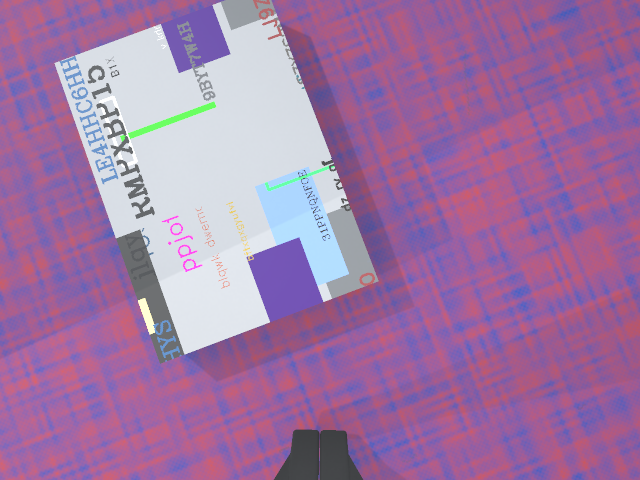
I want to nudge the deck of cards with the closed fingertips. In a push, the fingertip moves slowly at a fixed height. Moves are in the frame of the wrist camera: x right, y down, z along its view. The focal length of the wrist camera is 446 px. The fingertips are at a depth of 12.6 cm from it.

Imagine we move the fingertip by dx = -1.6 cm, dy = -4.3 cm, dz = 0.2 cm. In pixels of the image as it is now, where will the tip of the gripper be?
[263, 288]

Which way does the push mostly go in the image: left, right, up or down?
up

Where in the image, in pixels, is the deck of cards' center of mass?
[221, 176]

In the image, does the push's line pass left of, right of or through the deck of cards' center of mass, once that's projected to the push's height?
Through it

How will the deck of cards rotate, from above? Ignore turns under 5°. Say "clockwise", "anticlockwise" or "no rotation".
no rotation

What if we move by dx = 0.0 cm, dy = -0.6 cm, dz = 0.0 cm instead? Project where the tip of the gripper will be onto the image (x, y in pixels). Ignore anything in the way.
[319, 421]
